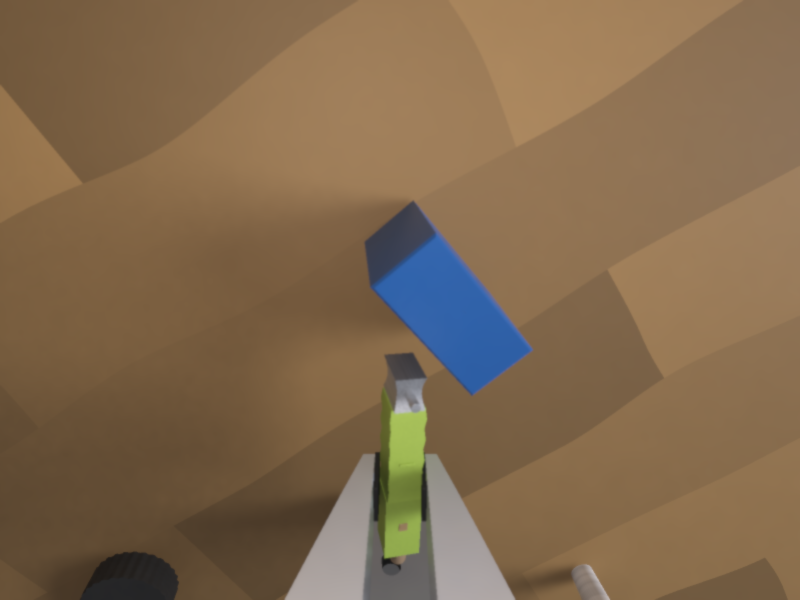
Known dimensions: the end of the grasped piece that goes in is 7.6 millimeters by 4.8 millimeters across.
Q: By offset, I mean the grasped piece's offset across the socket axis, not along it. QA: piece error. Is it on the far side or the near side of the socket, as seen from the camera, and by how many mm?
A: Near side, 1 mm
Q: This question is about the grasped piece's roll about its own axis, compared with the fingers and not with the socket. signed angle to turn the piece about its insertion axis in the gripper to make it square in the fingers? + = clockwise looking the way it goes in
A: +13°
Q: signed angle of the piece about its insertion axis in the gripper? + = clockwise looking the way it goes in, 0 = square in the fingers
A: -13°
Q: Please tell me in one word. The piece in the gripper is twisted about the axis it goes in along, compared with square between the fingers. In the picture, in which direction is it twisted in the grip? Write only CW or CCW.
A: CCW
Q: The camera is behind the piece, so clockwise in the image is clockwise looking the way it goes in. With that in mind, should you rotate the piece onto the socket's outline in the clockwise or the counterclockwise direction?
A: Rotate it in the clockwise direction.
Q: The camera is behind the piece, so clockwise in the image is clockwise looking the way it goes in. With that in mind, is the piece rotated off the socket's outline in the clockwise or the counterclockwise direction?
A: It's rotated off in the counterclockwise direction.
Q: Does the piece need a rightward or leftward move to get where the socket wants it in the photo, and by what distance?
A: Leftward, 2 mm
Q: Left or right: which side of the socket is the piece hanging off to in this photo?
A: right
